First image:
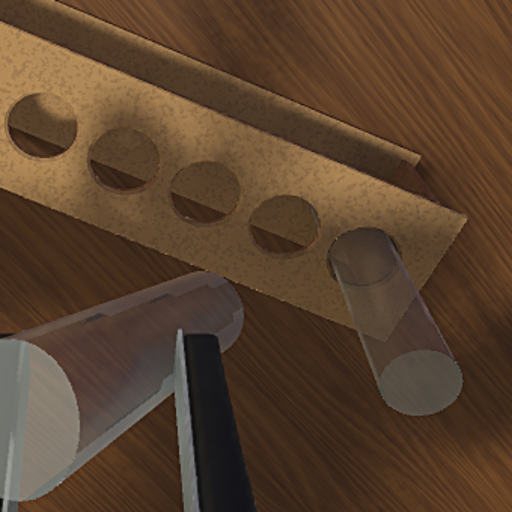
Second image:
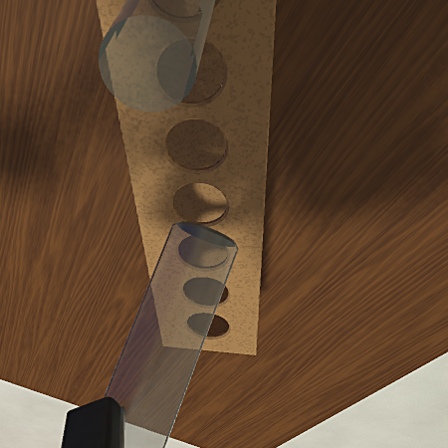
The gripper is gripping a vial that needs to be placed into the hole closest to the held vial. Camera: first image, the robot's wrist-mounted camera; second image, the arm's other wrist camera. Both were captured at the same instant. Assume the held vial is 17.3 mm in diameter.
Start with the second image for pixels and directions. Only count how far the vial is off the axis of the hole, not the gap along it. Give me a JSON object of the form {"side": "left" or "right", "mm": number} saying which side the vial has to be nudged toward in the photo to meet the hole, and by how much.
{"side": "left", "mm": 7.2}

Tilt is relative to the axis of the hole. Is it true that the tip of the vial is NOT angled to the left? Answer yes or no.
yes

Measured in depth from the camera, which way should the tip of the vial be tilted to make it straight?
Away from the camera

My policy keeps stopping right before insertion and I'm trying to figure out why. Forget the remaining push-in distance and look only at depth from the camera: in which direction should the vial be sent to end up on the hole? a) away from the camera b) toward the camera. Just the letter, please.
a

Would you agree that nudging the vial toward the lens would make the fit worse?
Yes

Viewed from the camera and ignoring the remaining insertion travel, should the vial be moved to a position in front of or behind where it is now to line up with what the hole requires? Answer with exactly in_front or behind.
behind
